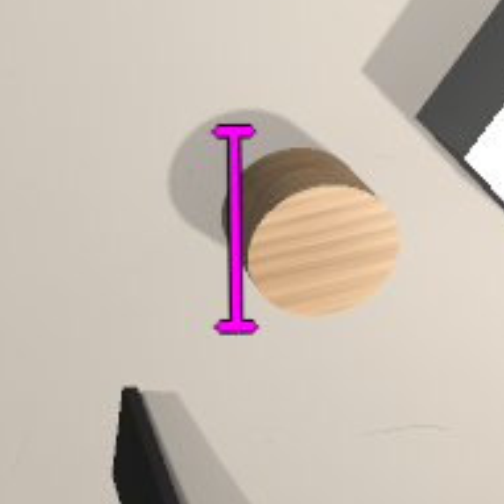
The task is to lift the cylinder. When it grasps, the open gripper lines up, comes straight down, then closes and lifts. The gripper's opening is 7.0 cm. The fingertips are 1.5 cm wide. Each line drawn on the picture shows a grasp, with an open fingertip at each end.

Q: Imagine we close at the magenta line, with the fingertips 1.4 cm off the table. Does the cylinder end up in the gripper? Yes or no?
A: No
